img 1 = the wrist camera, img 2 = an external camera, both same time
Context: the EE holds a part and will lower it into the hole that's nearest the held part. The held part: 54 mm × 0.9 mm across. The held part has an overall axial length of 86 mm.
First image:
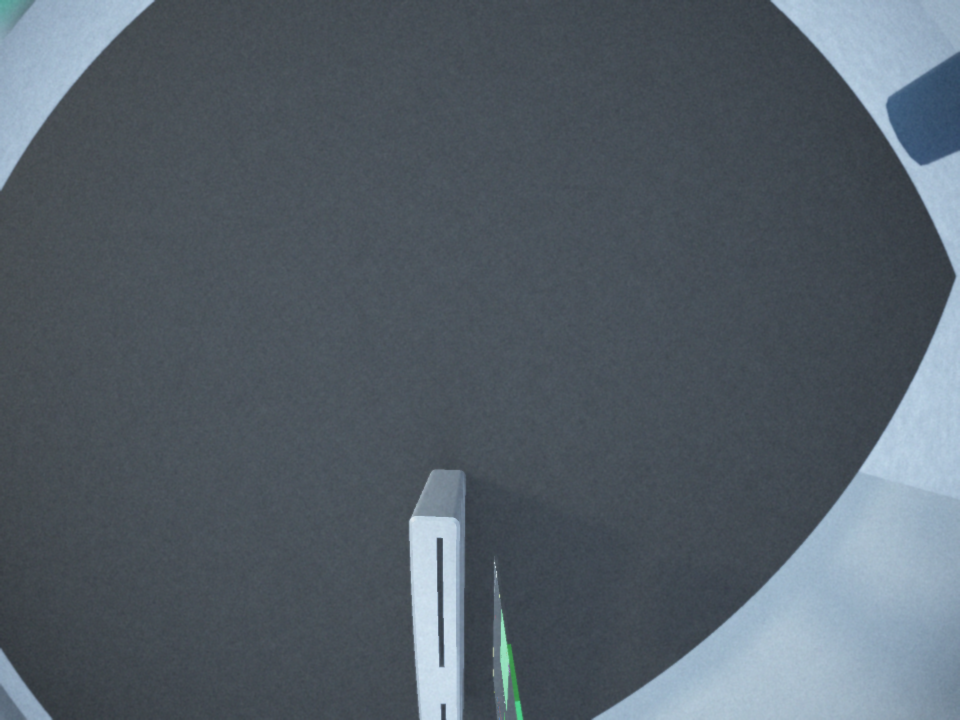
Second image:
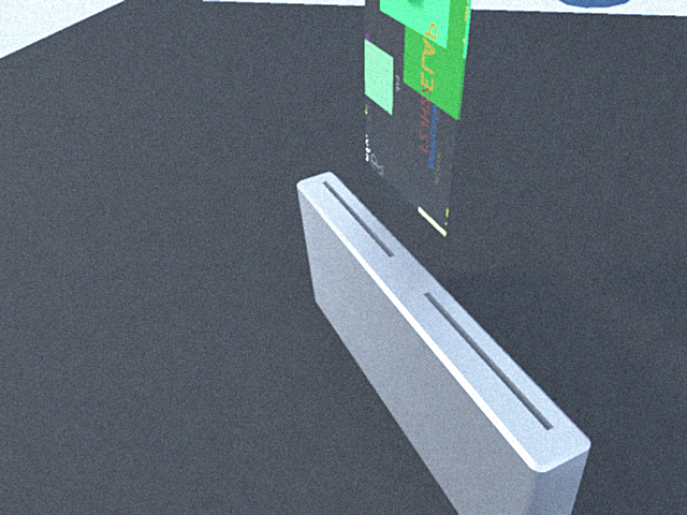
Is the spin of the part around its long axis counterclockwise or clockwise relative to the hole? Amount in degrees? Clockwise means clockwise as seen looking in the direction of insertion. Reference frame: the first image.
2° counterclockwise
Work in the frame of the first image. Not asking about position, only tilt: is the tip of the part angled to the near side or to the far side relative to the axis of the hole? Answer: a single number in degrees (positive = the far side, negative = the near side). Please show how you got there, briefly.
If it were straight, the part would be seen about 35° from end-on
It's seen about 39° from end-on
Its tail end leans 39 - 35 = 4° to the far side, so its tip points to the near side
So: -4
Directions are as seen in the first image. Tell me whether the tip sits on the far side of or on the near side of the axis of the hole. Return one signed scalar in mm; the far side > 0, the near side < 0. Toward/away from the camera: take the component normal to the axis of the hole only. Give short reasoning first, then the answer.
The first image: tip at (495, 622), hole at (440, 609)
The second image: tip at (403, 195), hole at (355, 215)
Let g be the gap along the axis, d the offset away from the first image's camera, and s the offset to the right in the first image
s ≈ 18.3 mm
In the first image it looks 2.1 mm out along the axis: 0.56 g + 0.83 d - 0.09 s = 2.1
In the second image it looks 5.3 mm out along the axis: 0.83 g - 0.52 d + 0.21 s = 5.3
Solving: g = 3.2 mm, d = 2.3 mm
So: 2.3
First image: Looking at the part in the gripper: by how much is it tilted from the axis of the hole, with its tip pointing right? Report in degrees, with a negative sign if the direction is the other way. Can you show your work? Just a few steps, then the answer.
Tip at (495, 622)
30 mm back along its center line: (502, 684)
If it were straight, that would be at (498, 680)
The difference has a component of 3.7 px right
At about 3.69 px/mm, that's 3.7 / 3.69 = 1.0 mm
Its tail end leans asin(1.0 / 30) = 2° that way, so its tip points left
So: -2
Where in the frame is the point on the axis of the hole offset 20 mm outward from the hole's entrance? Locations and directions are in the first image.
(435, 643)
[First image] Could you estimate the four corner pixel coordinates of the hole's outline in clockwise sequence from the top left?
(436, 538), (442, 538), (444, 666), (439, 666)
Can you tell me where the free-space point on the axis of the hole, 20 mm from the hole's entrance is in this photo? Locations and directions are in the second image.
(350, 165)
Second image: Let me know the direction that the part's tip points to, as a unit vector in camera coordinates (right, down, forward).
[0.04, 0.74, 0.67]
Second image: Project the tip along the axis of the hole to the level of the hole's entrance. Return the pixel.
(403, 203)
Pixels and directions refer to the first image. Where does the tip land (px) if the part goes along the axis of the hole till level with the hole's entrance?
(494, 616)
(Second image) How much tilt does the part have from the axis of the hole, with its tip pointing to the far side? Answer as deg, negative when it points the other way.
2
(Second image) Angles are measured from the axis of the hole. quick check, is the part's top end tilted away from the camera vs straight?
no
